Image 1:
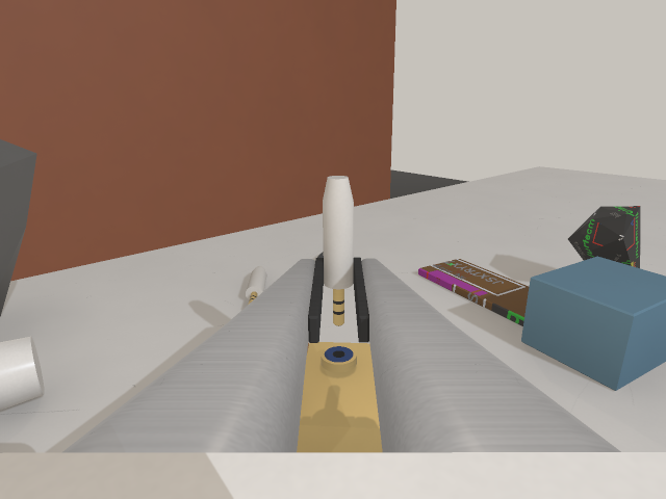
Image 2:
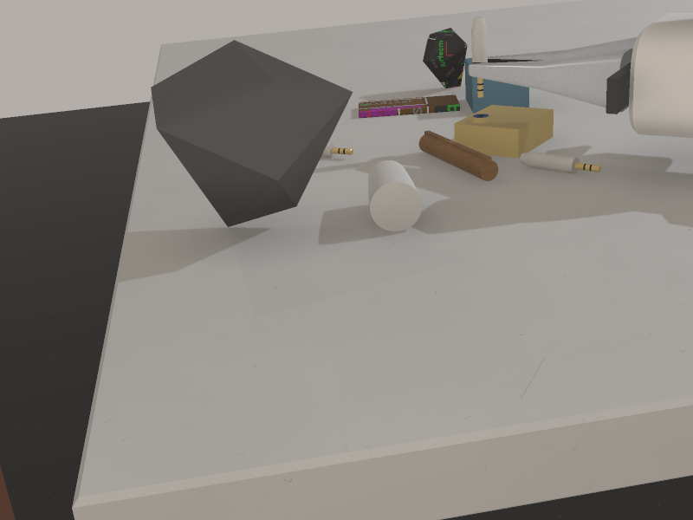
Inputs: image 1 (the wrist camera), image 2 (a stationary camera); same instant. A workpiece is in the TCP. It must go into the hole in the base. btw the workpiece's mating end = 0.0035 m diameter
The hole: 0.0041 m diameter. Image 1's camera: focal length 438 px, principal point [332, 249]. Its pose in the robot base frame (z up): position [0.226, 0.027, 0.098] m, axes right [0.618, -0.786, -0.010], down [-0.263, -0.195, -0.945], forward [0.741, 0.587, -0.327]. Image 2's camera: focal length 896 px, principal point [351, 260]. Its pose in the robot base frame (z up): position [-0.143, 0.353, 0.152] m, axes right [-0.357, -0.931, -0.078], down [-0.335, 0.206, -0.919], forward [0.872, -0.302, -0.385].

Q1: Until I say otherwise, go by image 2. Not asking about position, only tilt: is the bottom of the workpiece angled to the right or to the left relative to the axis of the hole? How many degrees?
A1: 0 deg
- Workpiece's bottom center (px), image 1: [338, 324]
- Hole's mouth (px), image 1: [338, 354]
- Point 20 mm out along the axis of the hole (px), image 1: [338, 297]
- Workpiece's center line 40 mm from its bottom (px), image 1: [337, 199]
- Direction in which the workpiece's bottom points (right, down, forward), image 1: [0.01, 0.95, 0.33]
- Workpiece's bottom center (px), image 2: [480, 97]
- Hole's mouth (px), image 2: [480, 115]
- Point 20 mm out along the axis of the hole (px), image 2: [480, 82]
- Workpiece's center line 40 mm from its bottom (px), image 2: [479, 28]
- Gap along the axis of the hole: 11 mm
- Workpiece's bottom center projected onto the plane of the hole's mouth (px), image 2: [481, 115]
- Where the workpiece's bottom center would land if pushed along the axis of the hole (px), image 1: [338, 354]

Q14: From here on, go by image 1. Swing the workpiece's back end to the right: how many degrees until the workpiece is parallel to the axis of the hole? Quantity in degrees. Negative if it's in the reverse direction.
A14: 0
